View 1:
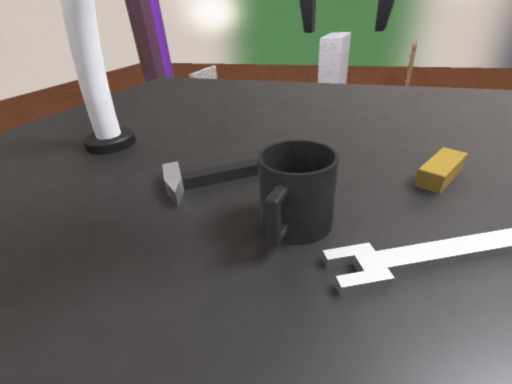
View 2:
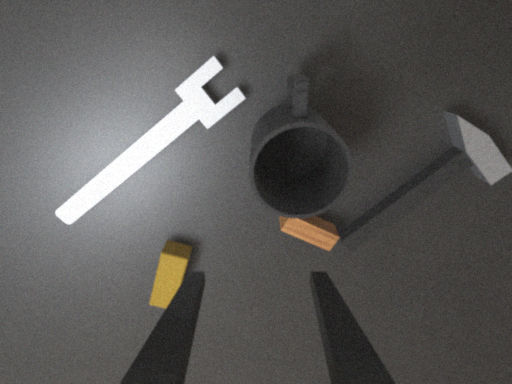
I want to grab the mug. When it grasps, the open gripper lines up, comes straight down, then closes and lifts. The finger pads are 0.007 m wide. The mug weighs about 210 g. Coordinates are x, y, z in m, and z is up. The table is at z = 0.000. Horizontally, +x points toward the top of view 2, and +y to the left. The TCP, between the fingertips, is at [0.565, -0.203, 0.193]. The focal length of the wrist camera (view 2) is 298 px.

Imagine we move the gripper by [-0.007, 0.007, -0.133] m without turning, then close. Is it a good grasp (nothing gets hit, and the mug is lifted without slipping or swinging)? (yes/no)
yes

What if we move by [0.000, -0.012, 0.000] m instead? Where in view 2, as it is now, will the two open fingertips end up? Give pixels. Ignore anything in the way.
[231, 276] and [336, 276]

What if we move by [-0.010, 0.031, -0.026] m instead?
[157, 257] and [244, 257]

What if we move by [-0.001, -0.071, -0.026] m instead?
[345, 245] and [435, 245]

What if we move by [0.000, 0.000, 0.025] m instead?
[194, 321] and [320, 321]

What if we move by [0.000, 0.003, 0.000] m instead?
[197, 275] and [303, 275]

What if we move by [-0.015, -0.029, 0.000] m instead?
[267, 300] and [368, 300]

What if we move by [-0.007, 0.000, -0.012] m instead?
[209, 269] and [305, 269]
